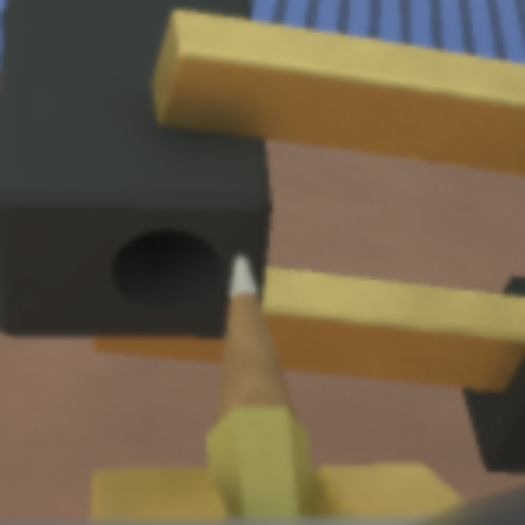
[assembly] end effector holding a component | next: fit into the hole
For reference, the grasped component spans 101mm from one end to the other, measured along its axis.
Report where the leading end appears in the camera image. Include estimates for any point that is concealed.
[240, 260]
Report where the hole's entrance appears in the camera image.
[166, 270]
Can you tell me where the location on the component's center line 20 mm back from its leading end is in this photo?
[254, 406]
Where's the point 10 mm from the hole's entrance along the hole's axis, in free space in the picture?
[168, 331]
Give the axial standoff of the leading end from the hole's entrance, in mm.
11.7
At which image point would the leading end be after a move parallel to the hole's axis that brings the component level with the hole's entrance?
[235, 190]
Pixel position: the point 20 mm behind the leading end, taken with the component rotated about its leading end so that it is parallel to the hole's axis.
[250, 398]
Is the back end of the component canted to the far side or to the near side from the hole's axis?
far side
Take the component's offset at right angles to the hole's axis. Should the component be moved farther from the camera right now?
Yes
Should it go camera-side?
No.
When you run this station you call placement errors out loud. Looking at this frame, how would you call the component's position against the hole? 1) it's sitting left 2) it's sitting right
2
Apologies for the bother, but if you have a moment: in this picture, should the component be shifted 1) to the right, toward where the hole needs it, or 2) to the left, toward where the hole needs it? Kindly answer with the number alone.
2
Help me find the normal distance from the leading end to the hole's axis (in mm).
14.7
